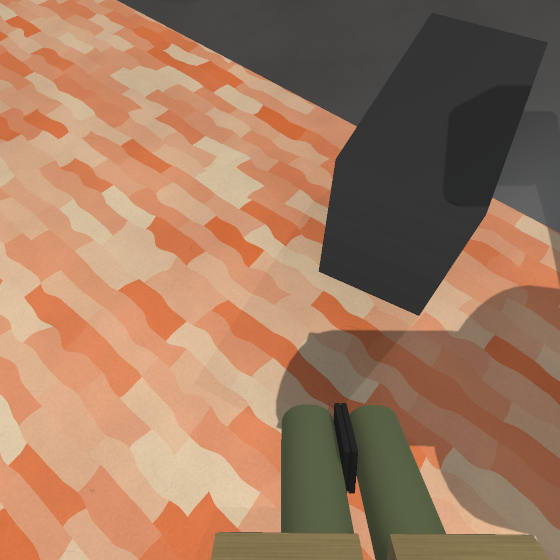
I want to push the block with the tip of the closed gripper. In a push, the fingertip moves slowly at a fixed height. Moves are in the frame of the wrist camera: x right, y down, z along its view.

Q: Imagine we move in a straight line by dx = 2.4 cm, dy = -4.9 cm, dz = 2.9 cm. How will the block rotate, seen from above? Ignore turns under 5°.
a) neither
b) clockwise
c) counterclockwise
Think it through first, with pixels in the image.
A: The push goes from [339, 421] to [396, 248].
In the image, it goes mostly up.
The center of mass is at [425, 164]. Projected to the push's height, it's at [421, 174].
The push's line passes through the center of mass.
Pushing up, through the center of mass, slides it with almost no turn.
Answer: a
